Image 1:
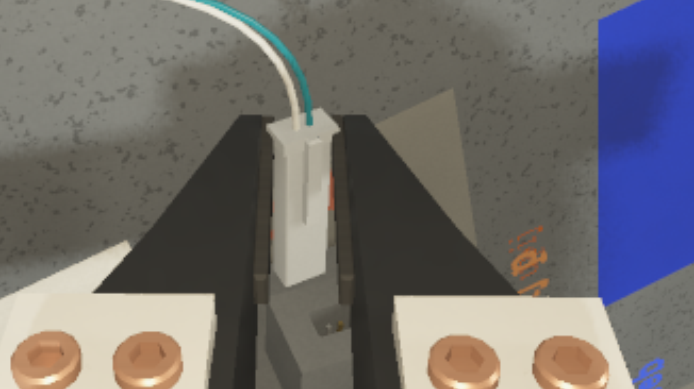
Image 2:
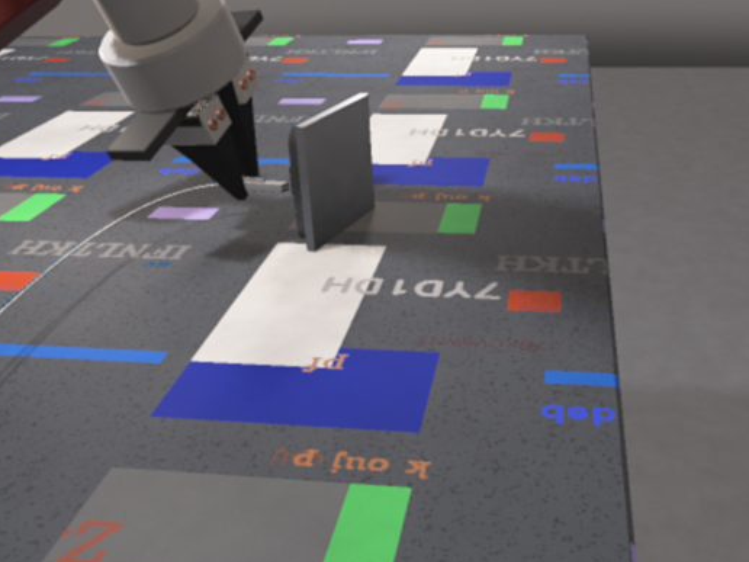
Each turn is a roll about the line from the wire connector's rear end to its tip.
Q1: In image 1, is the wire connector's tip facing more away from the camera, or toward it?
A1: Away

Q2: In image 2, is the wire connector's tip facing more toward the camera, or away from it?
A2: Toward

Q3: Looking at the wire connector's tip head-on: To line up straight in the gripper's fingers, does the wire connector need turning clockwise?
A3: No

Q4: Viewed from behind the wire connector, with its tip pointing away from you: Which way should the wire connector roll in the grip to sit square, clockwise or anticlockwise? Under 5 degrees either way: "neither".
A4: Clockwise
